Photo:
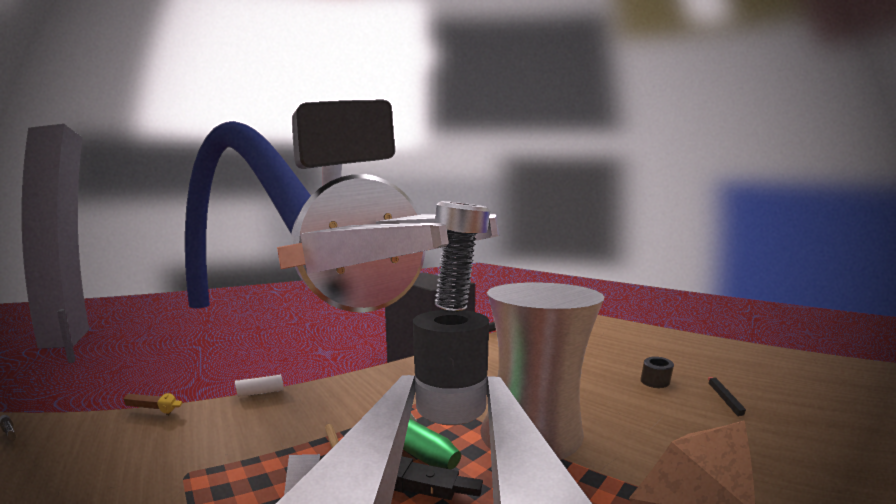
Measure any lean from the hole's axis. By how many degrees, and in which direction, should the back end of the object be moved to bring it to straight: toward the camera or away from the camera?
5°, away from the camera
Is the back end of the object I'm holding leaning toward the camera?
Yes.
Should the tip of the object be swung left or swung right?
It should be swung right.
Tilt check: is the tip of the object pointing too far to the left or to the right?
left
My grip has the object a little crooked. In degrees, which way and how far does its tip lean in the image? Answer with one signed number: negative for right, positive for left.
7°
